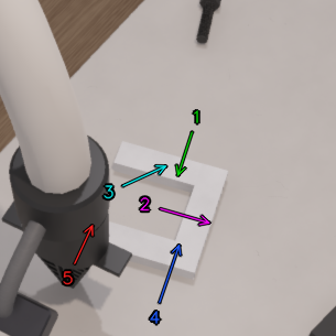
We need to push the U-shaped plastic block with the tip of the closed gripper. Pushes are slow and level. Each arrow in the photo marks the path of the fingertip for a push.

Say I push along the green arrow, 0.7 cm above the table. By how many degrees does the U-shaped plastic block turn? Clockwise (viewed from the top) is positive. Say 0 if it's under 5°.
0
